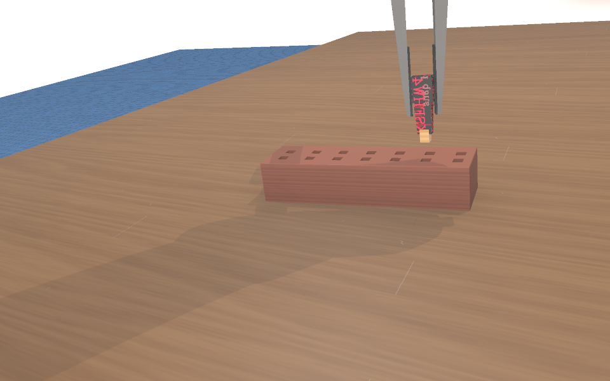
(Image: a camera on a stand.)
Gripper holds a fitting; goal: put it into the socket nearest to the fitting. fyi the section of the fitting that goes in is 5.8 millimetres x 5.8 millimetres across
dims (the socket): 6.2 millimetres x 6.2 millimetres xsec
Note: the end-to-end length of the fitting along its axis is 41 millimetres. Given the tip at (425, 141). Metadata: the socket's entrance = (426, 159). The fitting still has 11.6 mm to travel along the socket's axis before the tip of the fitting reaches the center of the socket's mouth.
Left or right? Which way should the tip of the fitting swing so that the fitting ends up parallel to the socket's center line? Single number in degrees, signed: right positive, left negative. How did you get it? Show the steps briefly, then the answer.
Tip at (425, 141)
30 mm back along its center line: (423, 94)
If it were straight, that would be at (423, 94)
The difference has a component of 0.7 px left
At about 1.67 px/mm, that's 0.7 / 1.67 = 0.4 mm
Its back end leans asin(0.4 / 30) = 1° that way, so its tip points right
Answer: -1

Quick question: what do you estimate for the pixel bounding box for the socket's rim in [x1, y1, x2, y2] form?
[420, 158, 431, 161]

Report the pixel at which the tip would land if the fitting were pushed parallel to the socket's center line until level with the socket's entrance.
(426, 158)

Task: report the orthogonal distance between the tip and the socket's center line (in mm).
1.9 mm
